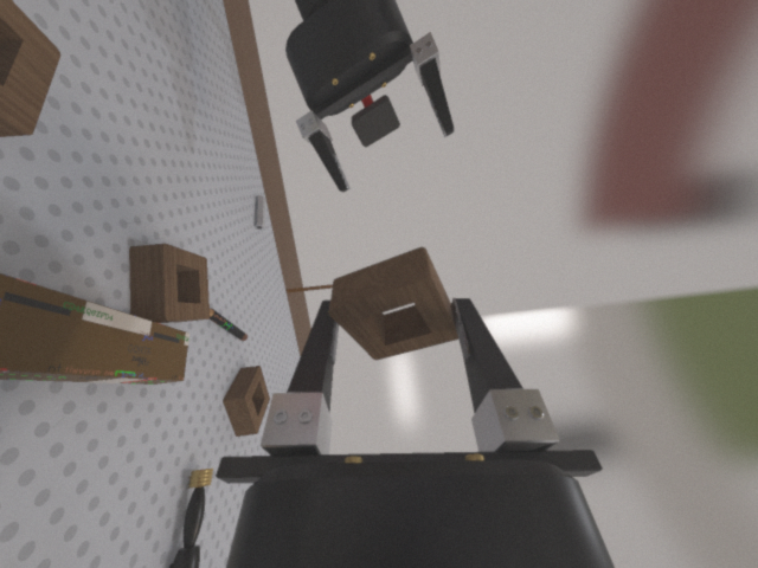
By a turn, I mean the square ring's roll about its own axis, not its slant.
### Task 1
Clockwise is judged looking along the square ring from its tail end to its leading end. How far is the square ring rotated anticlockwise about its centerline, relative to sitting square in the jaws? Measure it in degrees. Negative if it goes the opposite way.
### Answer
25
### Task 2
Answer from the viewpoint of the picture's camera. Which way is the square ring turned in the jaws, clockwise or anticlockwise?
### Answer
Anticlockwise
